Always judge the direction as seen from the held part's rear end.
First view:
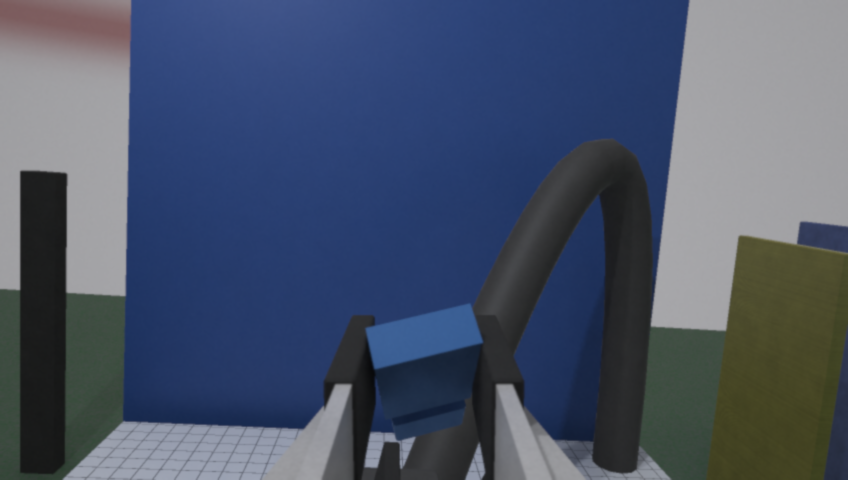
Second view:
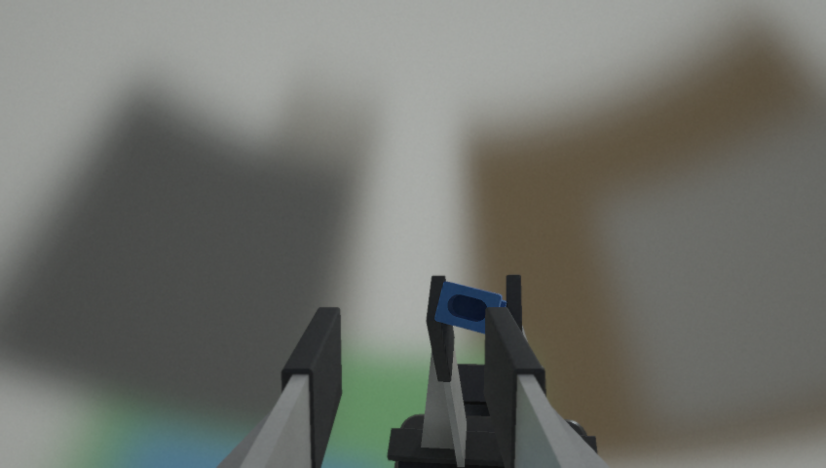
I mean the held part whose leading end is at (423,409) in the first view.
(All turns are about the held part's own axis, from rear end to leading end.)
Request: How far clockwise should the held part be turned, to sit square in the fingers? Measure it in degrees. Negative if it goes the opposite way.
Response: 14
